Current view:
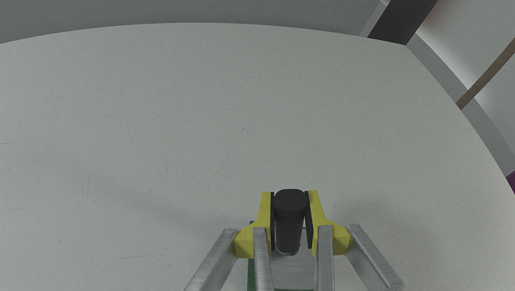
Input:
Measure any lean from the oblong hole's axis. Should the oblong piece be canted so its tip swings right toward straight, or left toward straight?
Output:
Left
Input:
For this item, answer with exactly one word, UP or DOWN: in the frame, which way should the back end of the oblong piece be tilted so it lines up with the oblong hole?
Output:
DOWN
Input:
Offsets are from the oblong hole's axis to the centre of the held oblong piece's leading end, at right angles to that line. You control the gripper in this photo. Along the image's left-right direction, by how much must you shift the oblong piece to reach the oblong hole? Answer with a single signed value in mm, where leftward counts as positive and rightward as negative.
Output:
-3.5 mm
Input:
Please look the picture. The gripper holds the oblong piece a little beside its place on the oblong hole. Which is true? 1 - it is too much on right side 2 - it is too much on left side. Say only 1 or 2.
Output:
2
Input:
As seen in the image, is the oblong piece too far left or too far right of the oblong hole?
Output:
Too far left
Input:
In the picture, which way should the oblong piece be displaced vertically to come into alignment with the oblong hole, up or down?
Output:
Up
